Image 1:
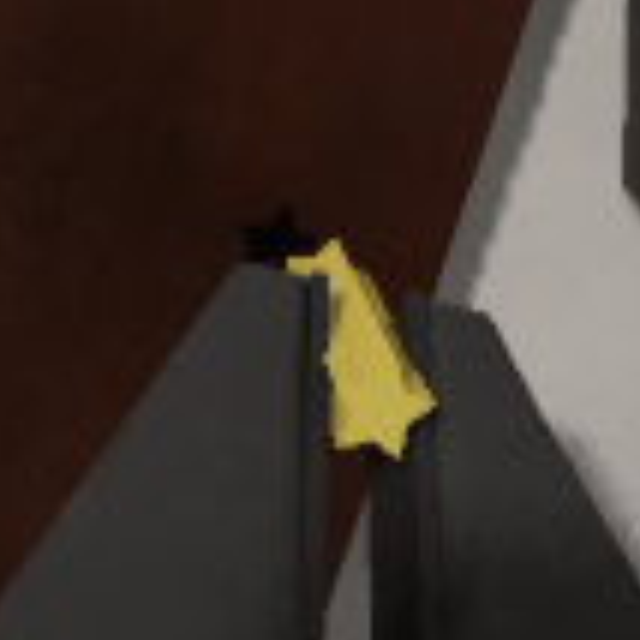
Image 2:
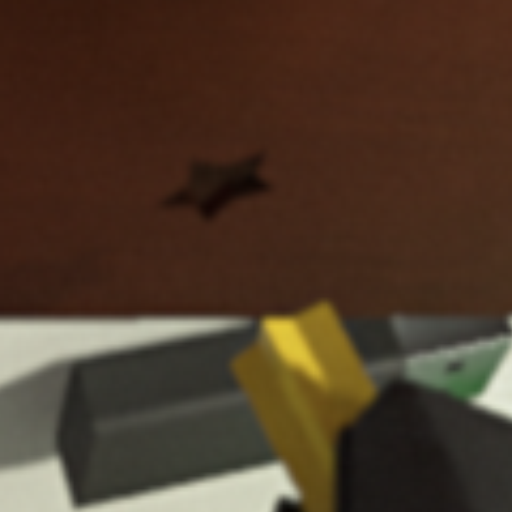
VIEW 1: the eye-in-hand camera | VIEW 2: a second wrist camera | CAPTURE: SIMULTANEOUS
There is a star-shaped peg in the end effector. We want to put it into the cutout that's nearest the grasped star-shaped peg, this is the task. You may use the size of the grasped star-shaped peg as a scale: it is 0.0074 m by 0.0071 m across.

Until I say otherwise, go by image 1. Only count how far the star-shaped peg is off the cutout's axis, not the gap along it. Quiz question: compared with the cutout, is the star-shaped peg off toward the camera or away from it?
Toward it
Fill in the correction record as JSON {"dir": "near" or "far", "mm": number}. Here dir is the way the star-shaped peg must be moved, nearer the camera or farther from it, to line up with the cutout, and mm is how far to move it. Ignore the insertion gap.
{"dir": "far", "mm": 0.9}
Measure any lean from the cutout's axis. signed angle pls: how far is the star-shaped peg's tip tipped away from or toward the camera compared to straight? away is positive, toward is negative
+8°
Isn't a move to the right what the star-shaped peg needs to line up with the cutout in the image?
No
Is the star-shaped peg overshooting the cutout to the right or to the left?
right
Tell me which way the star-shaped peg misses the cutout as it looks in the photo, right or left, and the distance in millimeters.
Right, 2.7 millimeters
